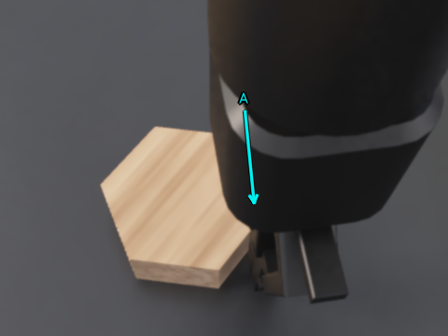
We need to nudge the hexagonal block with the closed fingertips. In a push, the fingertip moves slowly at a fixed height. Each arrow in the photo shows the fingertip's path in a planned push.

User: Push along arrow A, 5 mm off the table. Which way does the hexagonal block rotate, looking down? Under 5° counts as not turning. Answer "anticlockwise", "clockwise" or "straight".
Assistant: clockwise
